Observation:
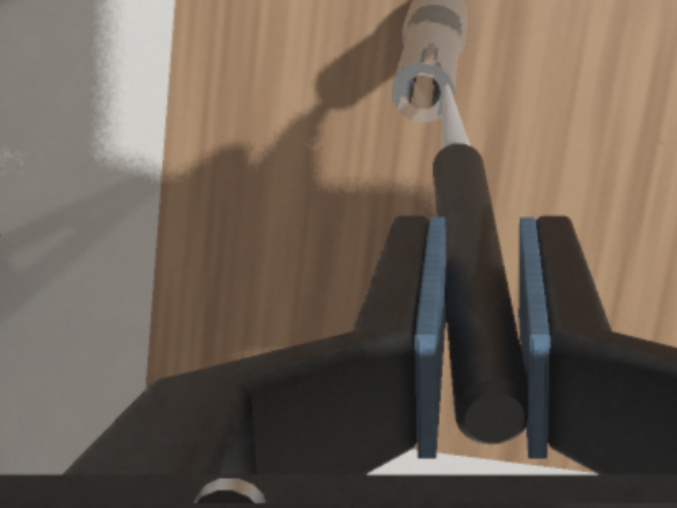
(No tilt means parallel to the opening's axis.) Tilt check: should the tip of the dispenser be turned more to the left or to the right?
right

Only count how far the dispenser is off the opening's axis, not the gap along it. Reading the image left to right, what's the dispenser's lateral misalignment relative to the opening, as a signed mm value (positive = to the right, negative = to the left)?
+4.4 mm

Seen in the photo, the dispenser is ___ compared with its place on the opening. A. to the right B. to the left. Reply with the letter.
A

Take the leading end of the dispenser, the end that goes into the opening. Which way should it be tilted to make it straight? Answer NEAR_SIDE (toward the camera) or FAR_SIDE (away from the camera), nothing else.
FAR_SIDE

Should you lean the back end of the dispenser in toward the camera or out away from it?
toward

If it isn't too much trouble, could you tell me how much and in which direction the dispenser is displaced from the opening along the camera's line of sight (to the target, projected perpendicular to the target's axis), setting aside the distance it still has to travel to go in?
4.7 mm toward the camera

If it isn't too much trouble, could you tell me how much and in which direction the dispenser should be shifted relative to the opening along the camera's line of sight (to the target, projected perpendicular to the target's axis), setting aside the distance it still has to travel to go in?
4.7 mm away from the camera

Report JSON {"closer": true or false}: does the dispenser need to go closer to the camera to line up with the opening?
{"closer": false}
